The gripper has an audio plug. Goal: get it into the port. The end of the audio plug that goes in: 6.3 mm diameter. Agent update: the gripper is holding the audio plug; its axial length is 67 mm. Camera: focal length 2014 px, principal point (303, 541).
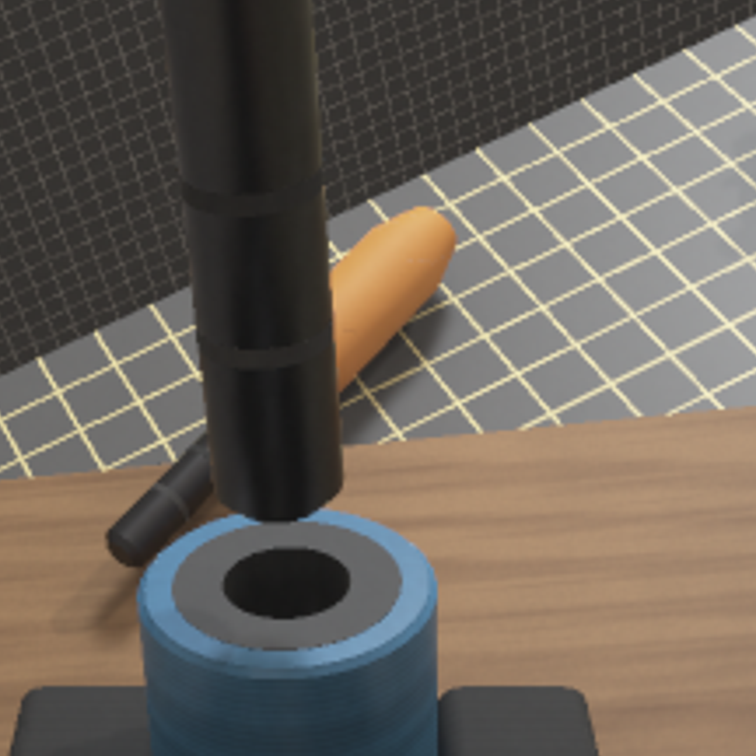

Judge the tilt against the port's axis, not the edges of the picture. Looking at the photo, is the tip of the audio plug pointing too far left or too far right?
It's pointing too far right.
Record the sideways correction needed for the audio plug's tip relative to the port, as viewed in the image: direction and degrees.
Left, 2°
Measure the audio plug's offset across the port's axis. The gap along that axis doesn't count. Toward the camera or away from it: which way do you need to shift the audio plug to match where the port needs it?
Away
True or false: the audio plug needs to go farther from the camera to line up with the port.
True
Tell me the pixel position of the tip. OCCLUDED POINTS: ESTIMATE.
(280, 498)
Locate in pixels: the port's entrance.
(286, 583)
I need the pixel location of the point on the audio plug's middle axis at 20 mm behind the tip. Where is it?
(245, 109)
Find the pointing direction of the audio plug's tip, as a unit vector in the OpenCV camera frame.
[0.07, 0.82, 0.57]
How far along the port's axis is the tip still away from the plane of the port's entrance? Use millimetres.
6.5 mm
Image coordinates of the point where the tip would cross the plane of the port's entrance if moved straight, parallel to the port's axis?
(285, 608)
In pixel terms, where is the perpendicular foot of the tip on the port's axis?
(281, 473)
